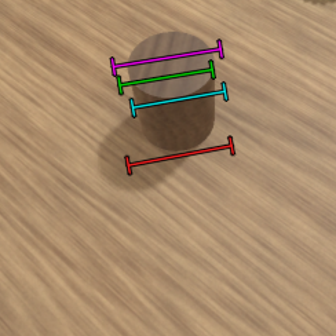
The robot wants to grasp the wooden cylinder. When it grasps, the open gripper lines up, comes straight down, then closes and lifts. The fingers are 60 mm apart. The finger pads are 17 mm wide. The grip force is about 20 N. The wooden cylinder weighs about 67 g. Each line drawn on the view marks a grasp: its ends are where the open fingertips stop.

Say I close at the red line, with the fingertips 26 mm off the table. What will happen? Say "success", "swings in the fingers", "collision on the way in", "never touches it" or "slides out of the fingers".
never touches it
